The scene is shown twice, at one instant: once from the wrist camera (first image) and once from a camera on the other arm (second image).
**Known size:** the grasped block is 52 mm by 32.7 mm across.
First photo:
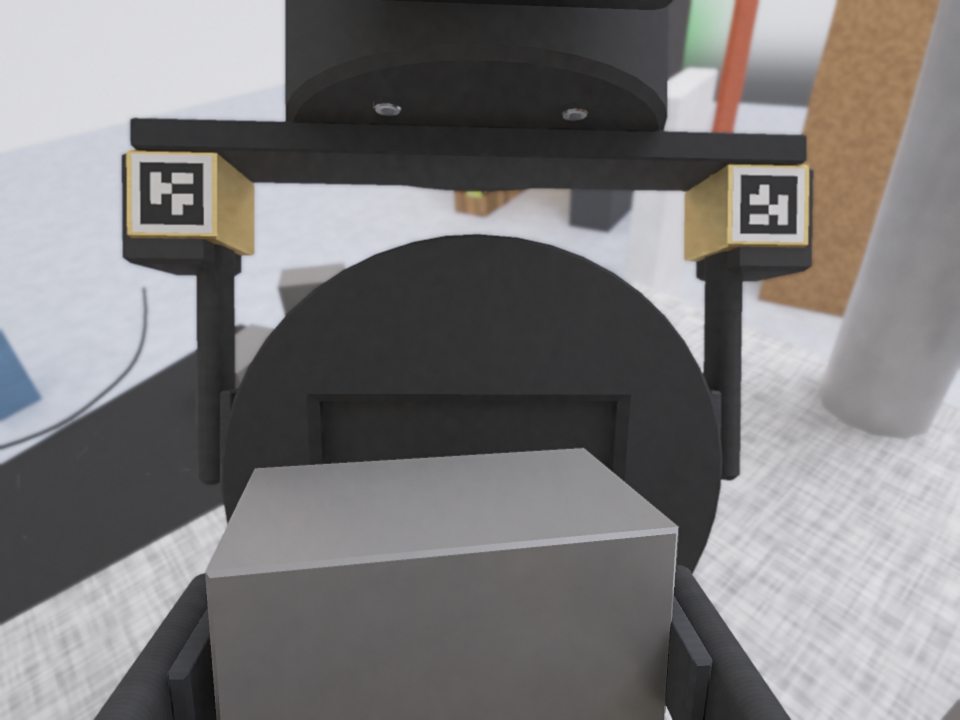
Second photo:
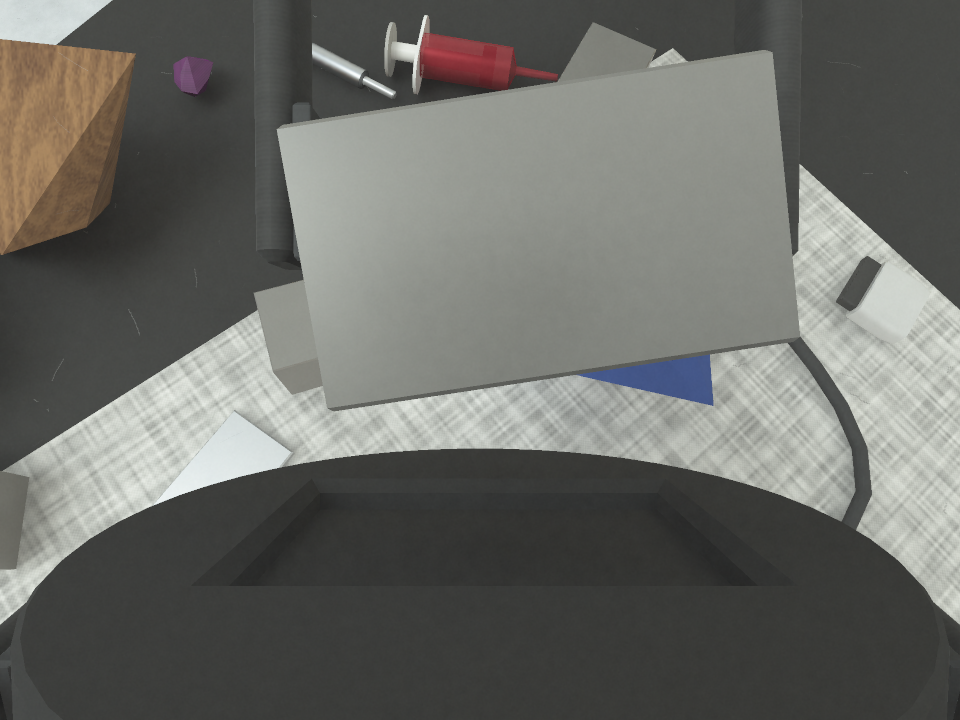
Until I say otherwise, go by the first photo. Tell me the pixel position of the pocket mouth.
(469, 498)
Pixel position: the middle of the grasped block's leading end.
(429, 552)
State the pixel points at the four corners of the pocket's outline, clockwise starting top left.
(317, 404), (620, 404), (607, 584), (325, 589)
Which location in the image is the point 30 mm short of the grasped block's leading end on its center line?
(460, 679)
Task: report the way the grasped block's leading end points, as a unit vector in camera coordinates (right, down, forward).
[-0.20, -0.17, 0.97]
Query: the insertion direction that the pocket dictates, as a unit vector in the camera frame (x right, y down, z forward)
[-0.05, -0.21, 0.98]
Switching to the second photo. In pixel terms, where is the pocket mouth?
(490, 518)
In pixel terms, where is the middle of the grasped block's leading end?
(545, 362)
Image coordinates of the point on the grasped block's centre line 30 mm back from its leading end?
(514, 137)
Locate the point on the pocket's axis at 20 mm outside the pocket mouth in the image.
(490, 376)
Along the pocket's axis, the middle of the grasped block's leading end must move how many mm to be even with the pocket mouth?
22.0 mm
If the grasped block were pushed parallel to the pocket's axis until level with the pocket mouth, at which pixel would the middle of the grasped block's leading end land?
(544, 520)
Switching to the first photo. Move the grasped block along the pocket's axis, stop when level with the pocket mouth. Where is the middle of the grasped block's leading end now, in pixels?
(432, 493)
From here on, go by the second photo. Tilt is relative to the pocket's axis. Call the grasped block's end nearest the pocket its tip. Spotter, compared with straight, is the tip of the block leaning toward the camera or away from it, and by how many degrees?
Away from the camera, 3°
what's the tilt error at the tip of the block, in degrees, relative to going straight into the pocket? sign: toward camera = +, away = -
-3°
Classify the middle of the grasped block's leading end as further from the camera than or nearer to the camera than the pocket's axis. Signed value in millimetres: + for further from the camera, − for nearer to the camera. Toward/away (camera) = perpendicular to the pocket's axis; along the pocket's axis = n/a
-0.7
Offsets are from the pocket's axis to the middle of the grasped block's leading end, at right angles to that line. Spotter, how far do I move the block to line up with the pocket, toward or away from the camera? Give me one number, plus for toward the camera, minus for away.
-0.7 mm
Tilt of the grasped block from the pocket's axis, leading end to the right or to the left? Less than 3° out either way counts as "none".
Right
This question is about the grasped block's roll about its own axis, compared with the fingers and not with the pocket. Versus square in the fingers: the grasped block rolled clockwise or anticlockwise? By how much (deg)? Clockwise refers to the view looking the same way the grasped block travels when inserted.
0°
